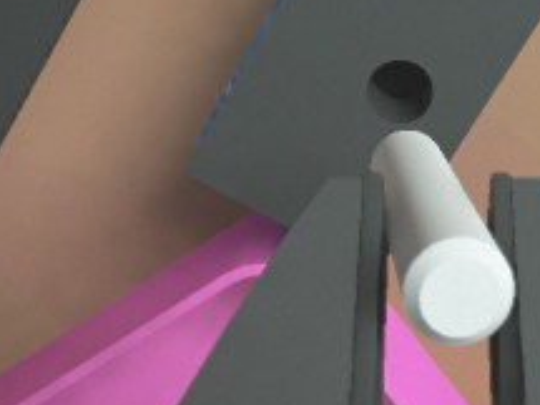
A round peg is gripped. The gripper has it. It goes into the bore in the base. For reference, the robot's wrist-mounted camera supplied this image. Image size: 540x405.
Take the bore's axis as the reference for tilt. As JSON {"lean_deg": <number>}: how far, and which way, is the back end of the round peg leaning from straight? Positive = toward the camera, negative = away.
{"lean_deg": 9}
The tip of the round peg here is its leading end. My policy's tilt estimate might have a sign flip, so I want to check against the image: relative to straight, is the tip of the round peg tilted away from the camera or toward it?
The tip is tilted away from the camera.
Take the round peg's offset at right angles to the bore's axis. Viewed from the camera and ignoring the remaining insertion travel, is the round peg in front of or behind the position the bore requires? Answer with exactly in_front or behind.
behind
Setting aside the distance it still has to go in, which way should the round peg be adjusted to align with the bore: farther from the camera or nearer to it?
Nearer
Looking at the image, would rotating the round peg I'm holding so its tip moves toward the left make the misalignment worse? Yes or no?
Yes
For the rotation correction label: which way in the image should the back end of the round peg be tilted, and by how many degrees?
Left, 6°
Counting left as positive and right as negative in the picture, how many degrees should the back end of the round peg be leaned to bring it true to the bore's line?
6°
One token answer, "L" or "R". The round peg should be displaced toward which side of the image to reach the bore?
L
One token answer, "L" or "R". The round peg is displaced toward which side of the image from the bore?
R
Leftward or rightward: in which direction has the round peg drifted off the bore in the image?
Rightward
